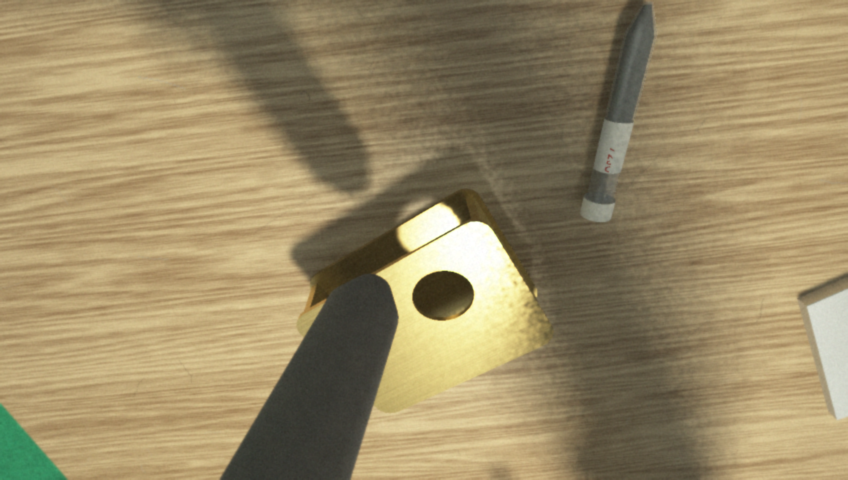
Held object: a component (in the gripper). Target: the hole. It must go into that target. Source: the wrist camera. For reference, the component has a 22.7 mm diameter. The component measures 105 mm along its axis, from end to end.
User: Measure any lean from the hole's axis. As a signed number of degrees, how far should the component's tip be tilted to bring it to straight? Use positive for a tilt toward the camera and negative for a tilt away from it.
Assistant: +4°
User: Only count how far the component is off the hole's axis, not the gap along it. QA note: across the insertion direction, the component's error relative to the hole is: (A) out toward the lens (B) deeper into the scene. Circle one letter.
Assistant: A
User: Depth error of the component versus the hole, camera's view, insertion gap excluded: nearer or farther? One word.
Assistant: nearer
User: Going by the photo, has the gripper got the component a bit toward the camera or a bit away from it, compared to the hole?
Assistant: A bit toward the camera, 11.2 mm.
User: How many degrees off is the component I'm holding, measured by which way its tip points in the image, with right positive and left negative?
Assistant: 9°
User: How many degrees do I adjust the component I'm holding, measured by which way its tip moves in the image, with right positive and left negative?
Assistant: -9°
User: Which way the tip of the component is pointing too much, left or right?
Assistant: It points too much to the right.
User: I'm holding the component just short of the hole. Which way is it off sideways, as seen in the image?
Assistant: Left.
